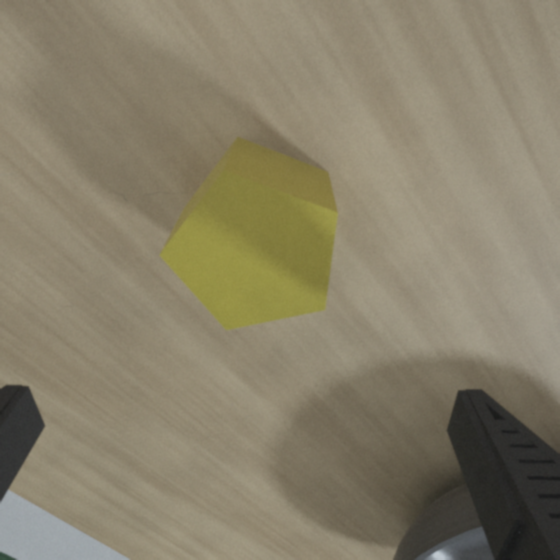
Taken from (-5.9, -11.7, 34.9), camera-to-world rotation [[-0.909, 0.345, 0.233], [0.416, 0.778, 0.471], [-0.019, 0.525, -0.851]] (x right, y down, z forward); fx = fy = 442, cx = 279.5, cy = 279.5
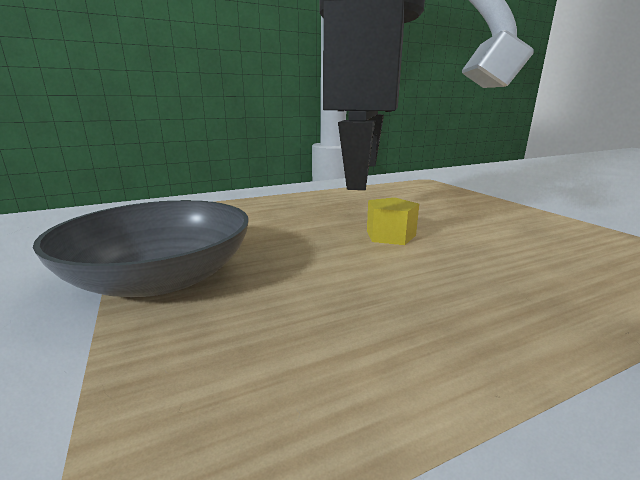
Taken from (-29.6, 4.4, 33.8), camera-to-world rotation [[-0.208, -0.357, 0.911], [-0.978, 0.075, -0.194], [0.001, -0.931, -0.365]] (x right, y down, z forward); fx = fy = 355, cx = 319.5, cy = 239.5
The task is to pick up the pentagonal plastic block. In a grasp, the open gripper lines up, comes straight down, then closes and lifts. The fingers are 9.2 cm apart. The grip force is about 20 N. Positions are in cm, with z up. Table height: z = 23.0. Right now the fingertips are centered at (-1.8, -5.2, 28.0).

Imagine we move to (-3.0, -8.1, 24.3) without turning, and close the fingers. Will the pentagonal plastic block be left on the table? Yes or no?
No

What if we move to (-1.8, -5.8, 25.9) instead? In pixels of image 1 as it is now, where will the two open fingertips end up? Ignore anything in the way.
(60, 327) and (420, 330)

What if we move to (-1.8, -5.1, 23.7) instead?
(107, 298) and (407, 300)
